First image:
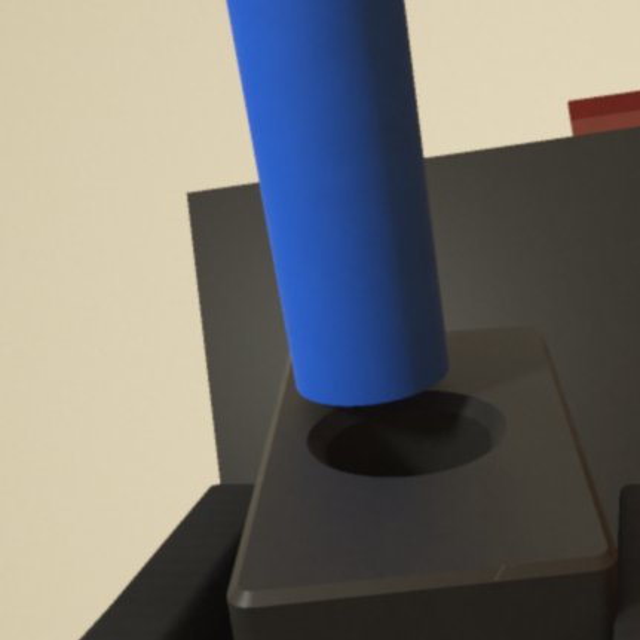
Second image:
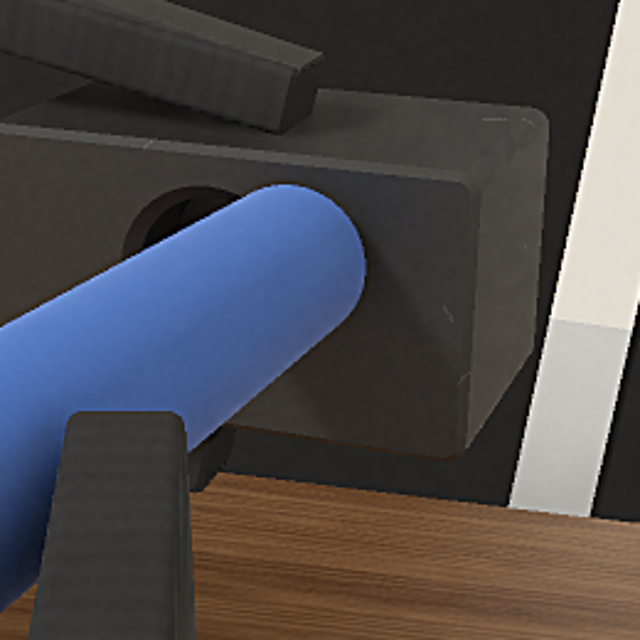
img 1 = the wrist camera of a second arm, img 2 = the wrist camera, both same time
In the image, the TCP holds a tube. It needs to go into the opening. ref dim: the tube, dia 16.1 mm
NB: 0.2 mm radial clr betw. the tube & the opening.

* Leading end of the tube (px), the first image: (374, 374)
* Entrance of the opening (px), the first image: (408, 430)
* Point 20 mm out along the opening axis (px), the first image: (392, 238)
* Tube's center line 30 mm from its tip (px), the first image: (330, 89)
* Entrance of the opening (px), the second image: (206, 277)
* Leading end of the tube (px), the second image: (289, 263)
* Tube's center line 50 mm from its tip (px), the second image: (83, 403)
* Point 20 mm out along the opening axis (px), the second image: (128, 334)
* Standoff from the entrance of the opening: 2.2 mm
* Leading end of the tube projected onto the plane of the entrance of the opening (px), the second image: (296, 257)
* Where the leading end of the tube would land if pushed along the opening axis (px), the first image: (375, 393)

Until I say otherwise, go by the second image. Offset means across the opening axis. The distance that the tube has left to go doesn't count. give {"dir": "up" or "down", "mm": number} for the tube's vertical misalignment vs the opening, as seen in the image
{"dir": "up", "mm": 3.2}

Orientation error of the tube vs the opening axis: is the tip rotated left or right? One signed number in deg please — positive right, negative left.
-1

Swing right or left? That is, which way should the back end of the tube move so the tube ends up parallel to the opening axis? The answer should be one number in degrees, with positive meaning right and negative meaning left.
-1

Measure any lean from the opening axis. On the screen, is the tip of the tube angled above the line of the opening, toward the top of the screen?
No

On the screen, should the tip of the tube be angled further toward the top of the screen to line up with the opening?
Yes
